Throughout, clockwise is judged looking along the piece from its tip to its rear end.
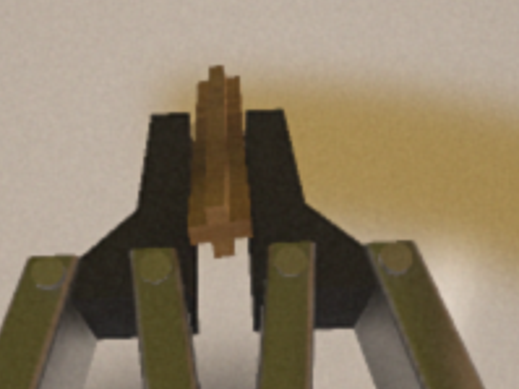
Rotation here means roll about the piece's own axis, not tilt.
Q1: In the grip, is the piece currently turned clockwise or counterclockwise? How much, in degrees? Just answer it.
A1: clockwise, 7.1 degrees
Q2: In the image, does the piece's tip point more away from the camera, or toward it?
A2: away
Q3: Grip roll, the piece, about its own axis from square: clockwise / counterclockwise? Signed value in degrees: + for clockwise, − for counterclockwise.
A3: 7.1
